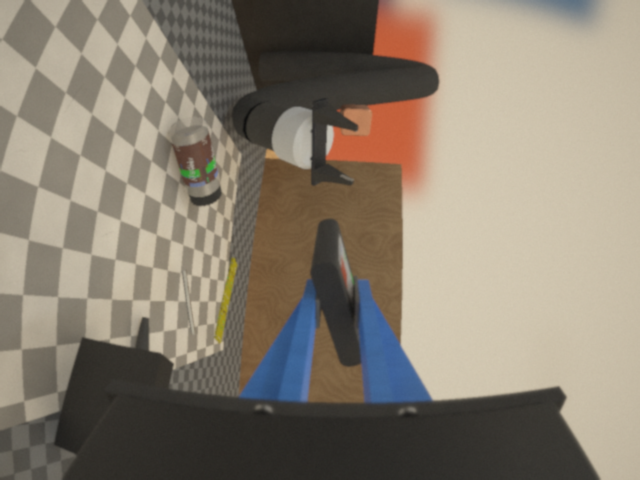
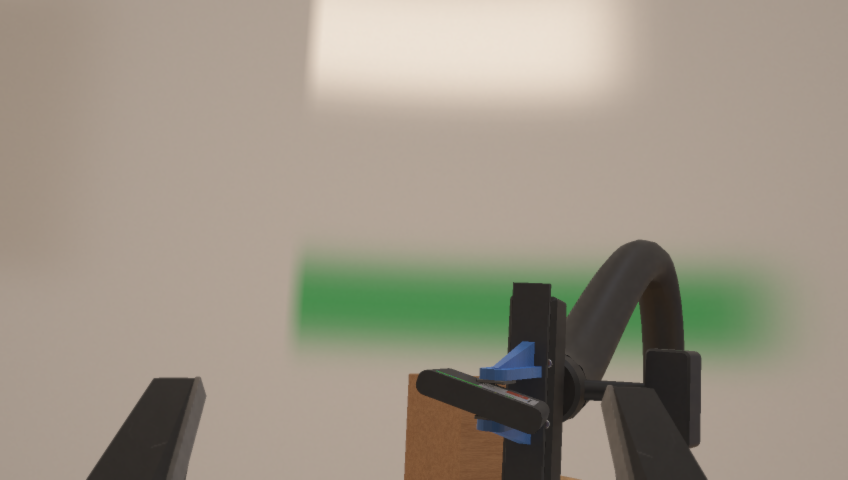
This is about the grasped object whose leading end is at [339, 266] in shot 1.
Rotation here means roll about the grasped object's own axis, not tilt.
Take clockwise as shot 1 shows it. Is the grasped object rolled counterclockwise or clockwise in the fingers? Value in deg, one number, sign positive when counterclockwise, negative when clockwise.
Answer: 15
